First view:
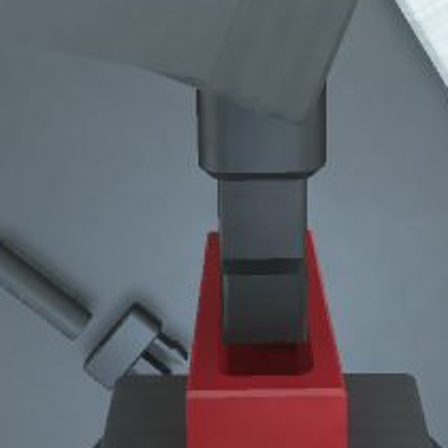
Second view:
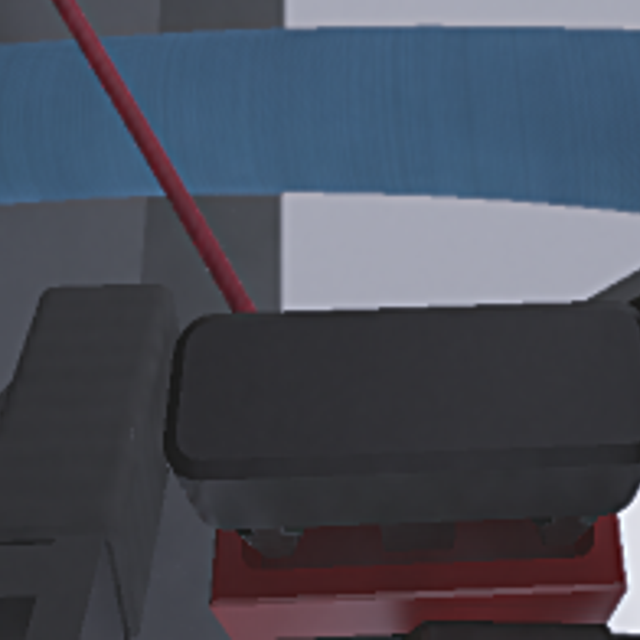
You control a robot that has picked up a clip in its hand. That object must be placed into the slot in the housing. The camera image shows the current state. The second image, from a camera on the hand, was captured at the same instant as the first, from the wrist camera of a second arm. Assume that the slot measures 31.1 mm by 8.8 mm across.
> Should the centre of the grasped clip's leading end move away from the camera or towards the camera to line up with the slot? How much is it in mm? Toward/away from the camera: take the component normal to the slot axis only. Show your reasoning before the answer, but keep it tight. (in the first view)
The first view: leading end at (262, 275), slot at (262, 293)
The second view: leading end at (417, 500), slot at (417, 506)
Let g be the gap along the axis, d the offset away from the first view's camera, and s the offset to the right in the first view
s ≈ 0.0 mm
In the first view it looks 1.8 mm out along the axis: 0.89 g + 0.45 d = 1.8
In the second view it looks 0.0 mm across the axis (right is positive): -1.0 d + 0.01 s = 0.0
Solving: g = 2.0 mm, d = 0.0 mm
=> 0.0 mm
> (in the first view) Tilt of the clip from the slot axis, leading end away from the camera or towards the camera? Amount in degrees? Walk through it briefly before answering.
Leading end at (262, 275)
10 mm back along its center line: (260, 186)
If it were straight, that would be at (260, 186)
The difference has a component of 0.0 px towards the camera
At about 3.15 px/mm, that's 0.0 / 3.15 = 0.0 mm
Its back end leans asin(0.0 / 10) = 0° that way
=> 0 deg
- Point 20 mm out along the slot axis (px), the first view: (259, 112)
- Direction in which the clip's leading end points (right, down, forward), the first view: [0.02, 0.98, 0.18]
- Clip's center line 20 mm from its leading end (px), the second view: (416, 431)
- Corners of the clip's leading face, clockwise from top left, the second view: (266, 457), (565, 446), (575, 545), (260, 558)
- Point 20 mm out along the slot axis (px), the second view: (416, 439)
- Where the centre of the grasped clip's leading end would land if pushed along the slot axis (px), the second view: (417, 506)
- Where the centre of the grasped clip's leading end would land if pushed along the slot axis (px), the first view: (262, 293)
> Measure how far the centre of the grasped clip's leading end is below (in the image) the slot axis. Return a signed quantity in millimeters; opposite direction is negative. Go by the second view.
0.0
